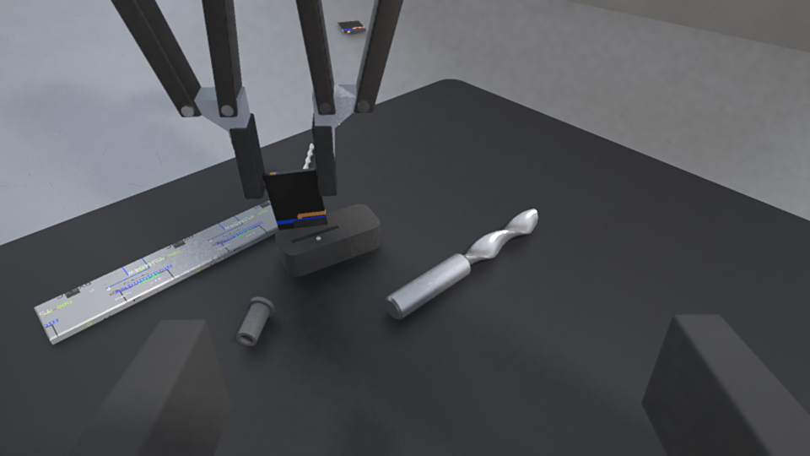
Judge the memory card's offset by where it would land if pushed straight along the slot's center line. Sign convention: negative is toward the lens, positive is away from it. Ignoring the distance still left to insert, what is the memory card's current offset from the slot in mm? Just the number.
3.4
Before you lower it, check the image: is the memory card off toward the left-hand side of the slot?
Yes
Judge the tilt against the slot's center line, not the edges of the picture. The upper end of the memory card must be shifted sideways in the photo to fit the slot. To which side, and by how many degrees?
Right, 5°
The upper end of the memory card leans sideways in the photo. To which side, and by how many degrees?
Left, 5°
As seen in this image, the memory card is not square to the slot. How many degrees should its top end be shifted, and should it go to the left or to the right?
5 degrees, to the right
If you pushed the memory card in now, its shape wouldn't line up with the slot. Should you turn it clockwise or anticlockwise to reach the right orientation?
Turn it anticlockwise.
